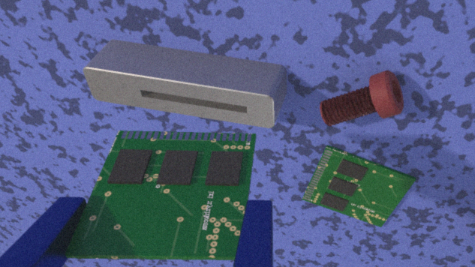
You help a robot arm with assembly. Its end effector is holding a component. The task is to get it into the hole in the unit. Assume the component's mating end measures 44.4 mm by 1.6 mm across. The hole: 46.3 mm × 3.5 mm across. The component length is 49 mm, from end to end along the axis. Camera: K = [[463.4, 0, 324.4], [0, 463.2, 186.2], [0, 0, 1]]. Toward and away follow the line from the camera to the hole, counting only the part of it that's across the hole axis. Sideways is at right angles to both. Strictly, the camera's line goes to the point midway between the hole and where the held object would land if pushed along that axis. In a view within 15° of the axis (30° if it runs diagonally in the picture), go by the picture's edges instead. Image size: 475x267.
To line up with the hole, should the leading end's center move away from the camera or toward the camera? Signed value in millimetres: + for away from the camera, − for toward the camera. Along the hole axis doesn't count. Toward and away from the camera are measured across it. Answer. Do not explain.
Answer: 26

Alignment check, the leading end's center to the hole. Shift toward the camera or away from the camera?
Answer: away

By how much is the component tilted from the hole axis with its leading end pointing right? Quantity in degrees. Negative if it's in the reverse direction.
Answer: -9

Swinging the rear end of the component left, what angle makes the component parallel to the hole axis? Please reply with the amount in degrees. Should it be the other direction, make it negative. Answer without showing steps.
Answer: 9

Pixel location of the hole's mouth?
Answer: (193, 101)

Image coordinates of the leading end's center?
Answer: (188, 133)

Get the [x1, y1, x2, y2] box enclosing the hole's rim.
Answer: [140, 89, 247, 113]

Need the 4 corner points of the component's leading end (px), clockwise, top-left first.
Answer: (119, 130), (255, 133), (255, 136), (121, 133)

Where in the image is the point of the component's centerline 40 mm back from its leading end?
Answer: (161, 231)

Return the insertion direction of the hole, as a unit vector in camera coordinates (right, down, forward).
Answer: [0.17, -0.72, 0.67]

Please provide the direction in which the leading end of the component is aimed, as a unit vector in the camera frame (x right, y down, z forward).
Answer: [-0.02, -0.74, 0.67]

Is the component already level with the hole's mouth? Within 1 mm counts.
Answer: no

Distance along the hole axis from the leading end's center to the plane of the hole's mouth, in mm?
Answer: 40 mm

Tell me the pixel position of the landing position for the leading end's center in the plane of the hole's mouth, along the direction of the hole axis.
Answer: (226, 66)

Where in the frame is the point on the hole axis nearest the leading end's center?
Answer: (153, 167)
